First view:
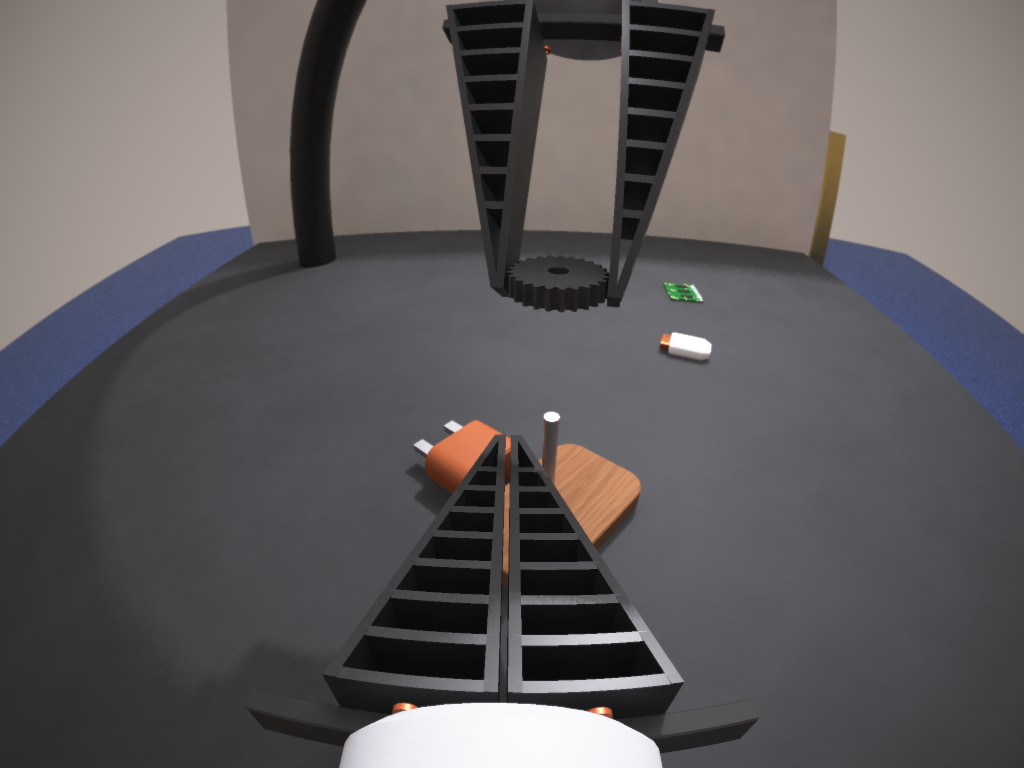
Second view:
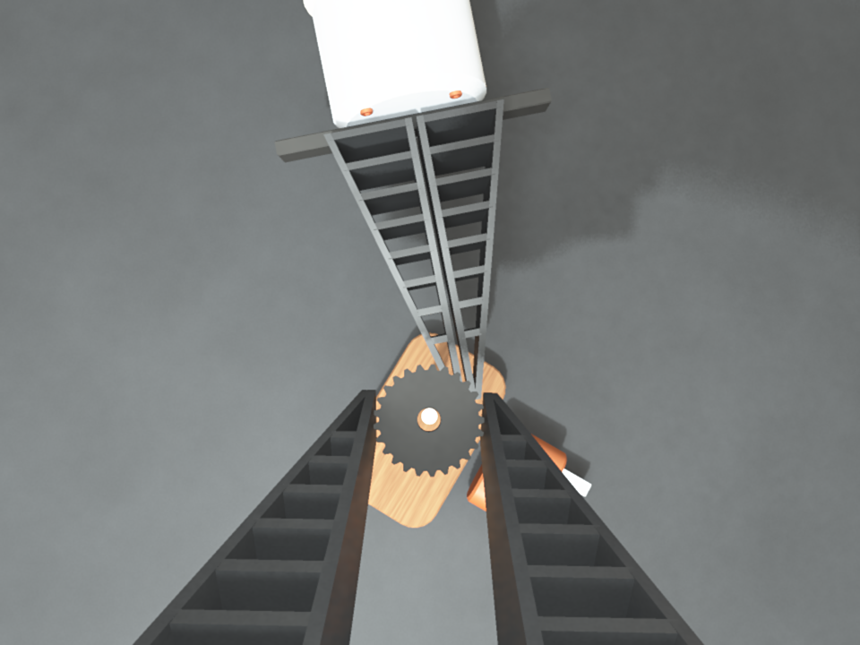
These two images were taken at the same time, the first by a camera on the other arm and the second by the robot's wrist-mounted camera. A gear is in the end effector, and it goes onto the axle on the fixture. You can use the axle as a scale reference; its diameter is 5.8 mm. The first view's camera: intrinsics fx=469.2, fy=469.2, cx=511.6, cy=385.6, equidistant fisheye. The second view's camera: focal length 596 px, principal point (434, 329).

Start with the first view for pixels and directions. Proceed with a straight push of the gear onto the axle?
Yes. It's lined up and straight, so push it straight on.

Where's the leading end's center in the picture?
(557, 291)

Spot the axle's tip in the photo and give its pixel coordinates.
(551, 416)

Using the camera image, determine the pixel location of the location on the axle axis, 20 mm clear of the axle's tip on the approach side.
(554, 371)

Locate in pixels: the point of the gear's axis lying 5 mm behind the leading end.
(558, 277)

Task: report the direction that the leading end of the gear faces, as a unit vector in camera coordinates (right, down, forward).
[0.01, 0.83, 0.55]

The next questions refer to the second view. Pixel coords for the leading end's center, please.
(428, 419)

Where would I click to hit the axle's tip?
(429, 416)

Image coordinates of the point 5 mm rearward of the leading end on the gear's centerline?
(429, 419)

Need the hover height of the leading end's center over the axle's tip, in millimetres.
50.0

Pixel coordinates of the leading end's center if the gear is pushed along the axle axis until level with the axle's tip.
(429, 416)

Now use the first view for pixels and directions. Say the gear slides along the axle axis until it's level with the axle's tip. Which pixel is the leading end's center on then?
(552, 416)
